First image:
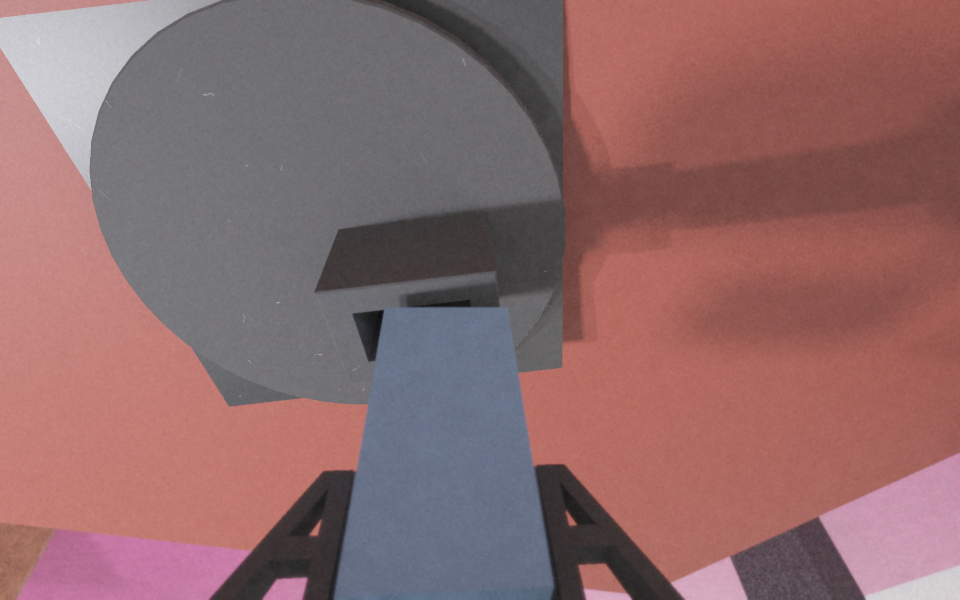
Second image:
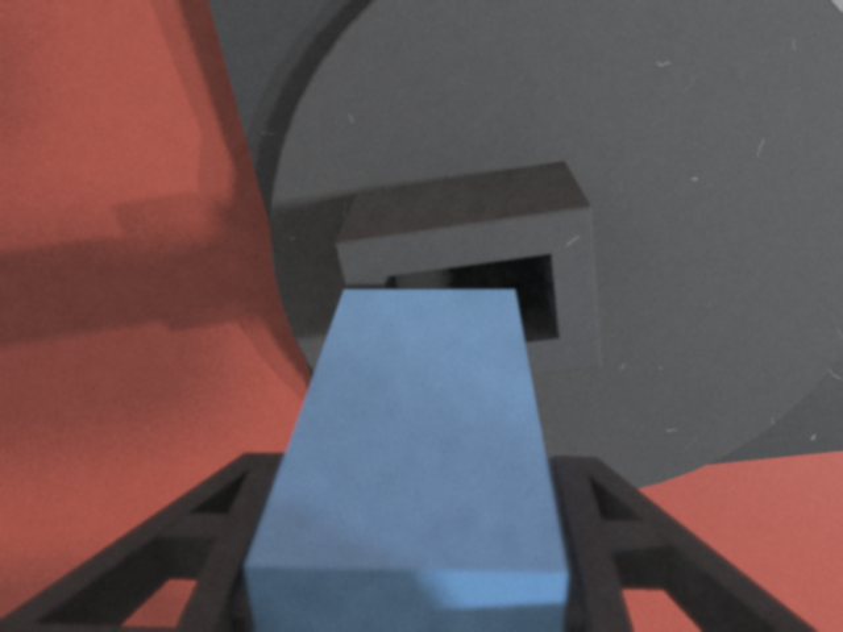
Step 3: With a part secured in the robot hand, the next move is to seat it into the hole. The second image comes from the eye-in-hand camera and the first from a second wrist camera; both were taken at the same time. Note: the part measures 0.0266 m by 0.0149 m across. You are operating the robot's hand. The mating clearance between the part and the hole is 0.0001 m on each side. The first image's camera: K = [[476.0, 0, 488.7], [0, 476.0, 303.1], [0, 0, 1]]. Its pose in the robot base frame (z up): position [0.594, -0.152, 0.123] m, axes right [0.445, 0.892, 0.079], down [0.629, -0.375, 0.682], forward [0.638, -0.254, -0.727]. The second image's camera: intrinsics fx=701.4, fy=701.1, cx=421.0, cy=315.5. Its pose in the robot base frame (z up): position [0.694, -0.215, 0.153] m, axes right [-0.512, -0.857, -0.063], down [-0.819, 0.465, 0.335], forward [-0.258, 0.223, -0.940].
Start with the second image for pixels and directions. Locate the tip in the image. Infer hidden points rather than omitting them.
[429, 332]
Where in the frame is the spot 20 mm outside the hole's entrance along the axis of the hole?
[475, 370]
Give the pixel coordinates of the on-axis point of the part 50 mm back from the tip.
[411, 570]
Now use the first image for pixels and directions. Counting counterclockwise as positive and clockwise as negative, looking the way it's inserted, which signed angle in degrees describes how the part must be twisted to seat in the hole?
8°
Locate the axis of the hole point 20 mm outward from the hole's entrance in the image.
[412, 396]
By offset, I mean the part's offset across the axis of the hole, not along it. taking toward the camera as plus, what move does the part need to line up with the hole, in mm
-2.9 mm
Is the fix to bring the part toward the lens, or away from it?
Away from the lens, 2.9 mm.
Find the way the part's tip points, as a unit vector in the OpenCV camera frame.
[-0.07, -0.60, 0.80]
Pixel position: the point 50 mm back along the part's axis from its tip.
[446, 560]
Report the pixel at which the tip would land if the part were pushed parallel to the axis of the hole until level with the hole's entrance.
[446, 323]
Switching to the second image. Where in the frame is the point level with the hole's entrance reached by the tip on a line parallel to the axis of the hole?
[430, 322]
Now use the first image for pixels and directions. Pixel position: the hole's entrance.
[417, 332]
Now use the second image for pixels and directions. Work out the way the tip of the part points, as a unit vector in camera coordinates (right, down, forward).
[0.04, -0.44, 0.90]
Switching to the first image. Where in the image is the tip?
[446, 333]
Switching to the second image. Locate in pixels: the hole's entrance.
[472, 308]
